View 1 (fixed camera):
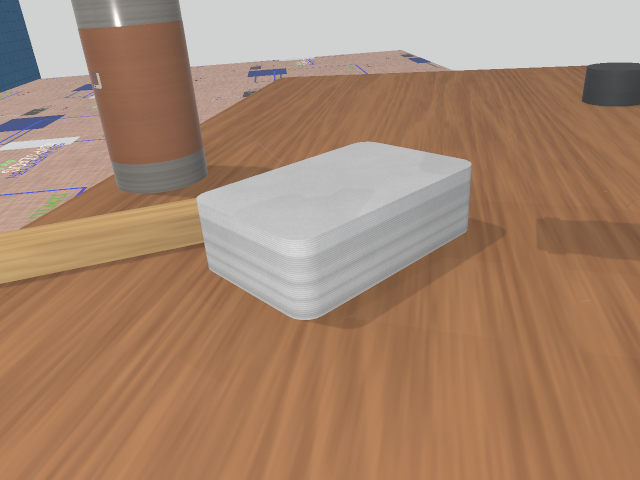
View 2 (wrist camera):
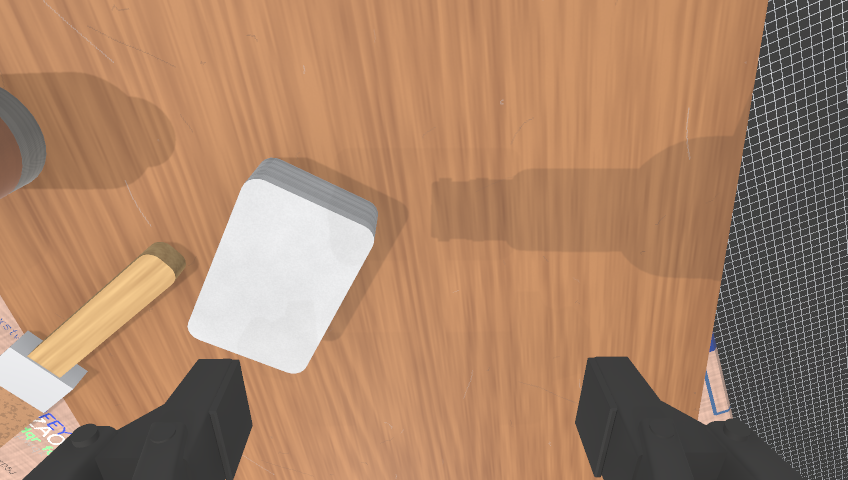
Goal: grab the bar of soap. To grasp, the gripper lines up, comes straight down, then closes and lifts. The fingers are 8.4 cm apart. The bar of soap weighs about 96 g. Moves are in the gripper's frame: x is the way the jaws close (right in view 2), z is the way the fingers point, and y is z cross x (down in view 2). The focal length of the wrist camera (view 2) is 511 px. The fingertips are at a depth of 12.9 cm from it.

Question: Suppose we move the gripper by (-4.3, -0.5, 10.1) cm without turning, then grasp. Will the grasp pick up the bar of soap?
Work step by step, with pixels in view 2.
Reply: Open fingertips: (211, 208) and (412, 208)
Their height above the table: 1.3 cm
Way in: clear.
The fingers overlap it by 1.3 cm from their tips.
Width at the pads: 6.2 cm
Once gripped, the pads press on it about 15° from head-on.
Weight: about 96 g
Center of mass: (283, 270), 3.2 cm horizontally from the middle of where it's gripped
The pads can hold that.
Answer: Yes.

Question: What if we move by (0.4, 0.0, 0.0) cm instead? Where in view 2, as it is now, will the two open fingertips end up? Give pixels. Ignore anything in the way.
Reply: (263, 392) and (596, 390)
